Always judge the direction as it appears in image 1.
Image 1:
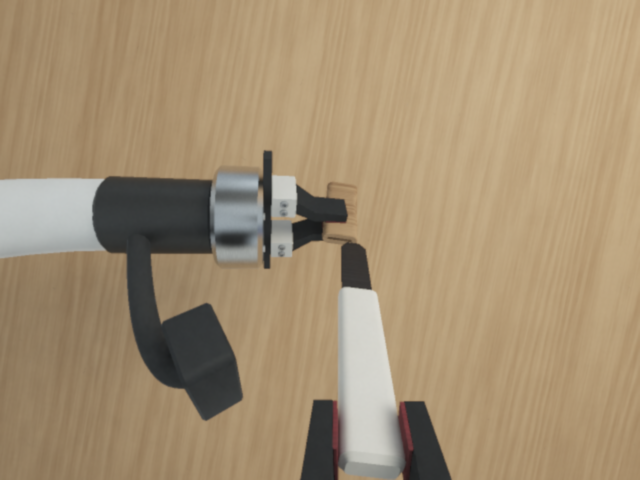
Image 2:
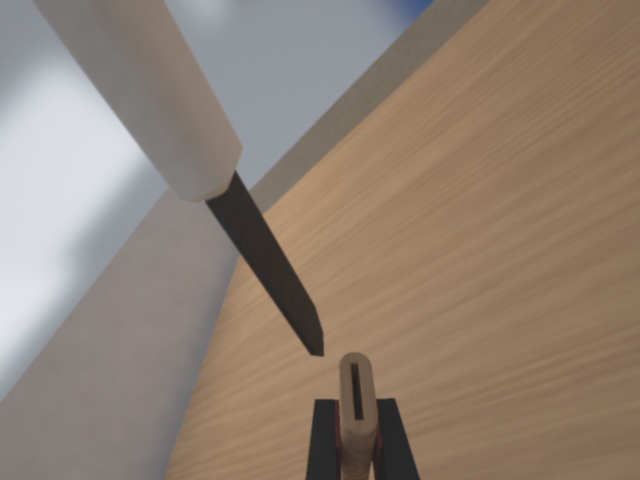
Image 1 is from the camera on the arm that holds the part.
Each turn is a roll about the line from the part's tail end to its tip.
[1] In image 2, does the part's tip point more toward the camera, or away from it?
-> away
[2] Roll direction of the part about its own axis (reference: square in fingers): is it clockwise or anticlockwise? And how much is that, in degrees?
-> 9° clockwise
